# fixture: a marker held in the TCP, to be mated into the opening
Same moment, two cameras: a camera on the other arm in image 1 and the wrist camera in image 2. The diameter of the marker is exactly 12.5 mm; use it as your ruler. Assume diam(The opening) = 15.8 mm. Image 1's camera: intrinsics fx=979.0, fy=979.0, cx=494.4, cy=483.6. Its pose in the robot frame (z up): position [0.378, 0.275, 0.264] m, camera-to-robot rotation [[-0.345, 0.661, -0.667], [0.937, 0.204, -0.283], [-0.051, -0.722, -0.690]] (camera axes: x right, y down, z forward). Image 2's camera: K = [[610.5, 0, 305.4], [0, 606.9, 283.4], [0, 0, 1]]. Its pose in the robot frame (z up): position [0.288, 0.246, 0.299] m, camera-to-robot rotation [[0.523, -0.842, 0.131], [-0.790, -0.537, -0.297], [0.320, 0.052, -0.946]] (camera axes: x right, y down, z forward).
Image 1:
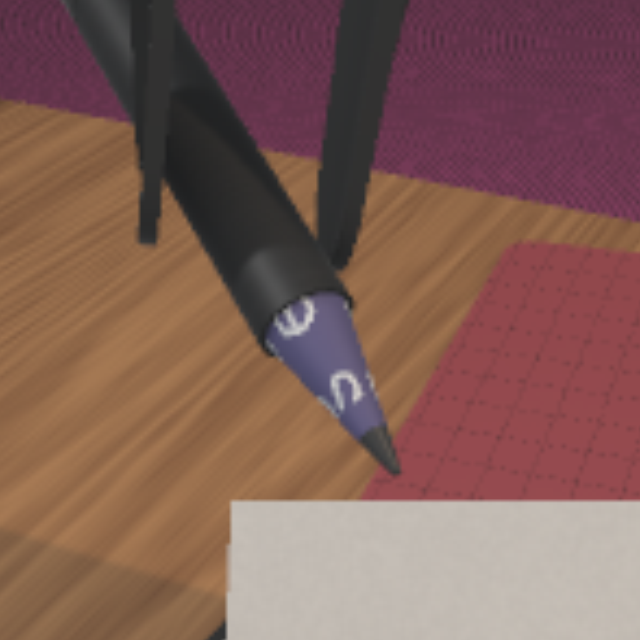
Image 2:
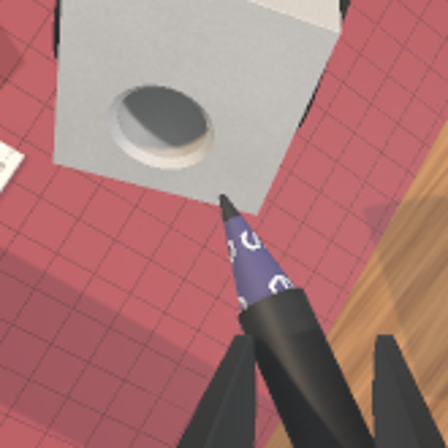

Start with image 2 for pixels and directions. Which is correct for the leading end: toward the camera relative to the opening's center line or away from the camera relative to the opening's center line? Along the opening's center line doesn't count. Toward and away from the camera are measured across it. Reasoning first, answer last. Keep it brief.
Image 2: leading end at [221, 195], opening at [161, 129]
Image 1: leading end at [396, 473], opening at [510, 540]
Let g be the gap along the axis, d the offset away from image 2's camera, and s the offset to the right in image 2
s ≈ 12.4 mm
In image 2 it looks 8.3 mm out along the axis: 0.66 g + 0.75 d - 0.06 s = 8.3
In image 1 it looks 7.5 mm out along the axis: 0.99 g - 0.11 d + 0.01 s = 7.5
Solving: g = 8.0 mm, d = 5.0 mm
Answer: away

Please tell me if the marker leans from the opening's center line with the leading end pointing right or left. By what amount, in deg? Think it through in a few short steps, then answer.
Leading end at [221, 195]
30 mm back along its center line: [289, 345]
If it were straight, that would be at [203, 337]
The difference has a component of 92.3 px right
At about 6.22 px/mm, that's 92.3 / 6.22 = 14.8 mm
Its tail end leans asin(14.8 / 30) = 30° that way, so its leading end points left
Answer: left, 30°

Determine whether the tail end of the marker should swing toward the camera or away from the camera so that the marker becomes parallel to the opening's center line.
toward

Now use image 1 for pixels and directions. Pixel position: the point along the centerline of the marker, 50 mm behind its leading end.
[209, 159]

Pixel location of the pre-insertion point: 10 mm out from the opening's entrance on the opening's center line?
[510, 448]

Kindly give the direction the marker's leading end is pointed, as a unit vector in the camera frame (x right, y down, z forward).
[0.51, 0.81, -0.30]

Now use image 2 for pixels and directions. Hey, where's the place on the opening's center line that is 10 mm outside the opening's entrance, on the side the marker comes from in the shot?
[152, 168]

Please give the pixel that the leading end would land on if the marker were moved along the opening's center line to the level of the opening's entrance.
[225, 165]

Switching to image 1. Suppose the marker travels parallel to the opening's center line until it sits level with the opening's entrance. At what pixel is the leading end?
[395, 544]
